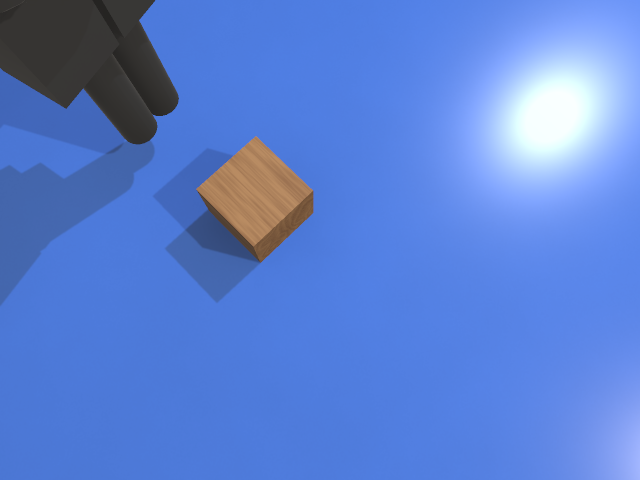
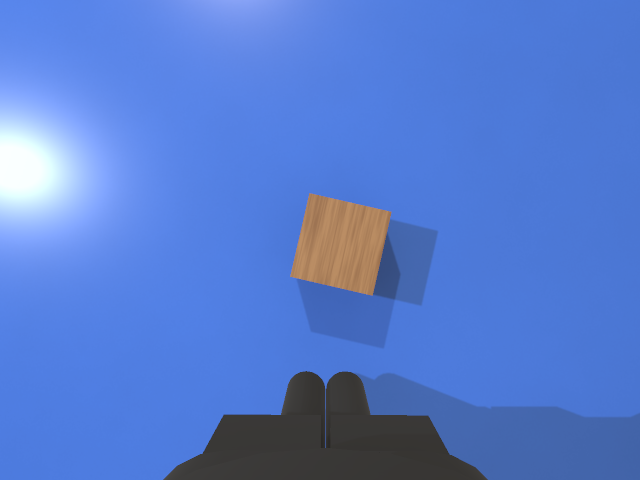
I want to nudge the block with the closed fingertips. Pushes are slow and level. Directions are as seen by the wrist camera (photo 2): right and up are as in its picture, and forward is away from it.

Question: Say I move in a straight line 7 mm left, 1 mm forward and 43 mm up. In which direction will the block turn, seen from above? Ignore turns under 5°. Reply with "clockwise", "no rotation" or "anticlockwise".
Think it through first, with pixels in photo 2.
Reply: The push goes from (325, 389) to (305, 262).
In photo 2, it goes mostly up.
The center of mass is at (339, 244).
The push's line passes left of the center of mass.
Pushing up, left of the center of mass, turns it clockwise.
Answer: clockwise

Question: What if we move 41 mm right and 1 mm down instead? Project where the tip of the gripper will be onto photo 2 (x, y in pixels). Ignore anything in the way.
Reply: (446, 391)

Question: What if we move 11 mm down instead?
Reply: (325, 422)

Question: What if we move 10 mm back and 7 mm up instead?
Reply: (326, 376)
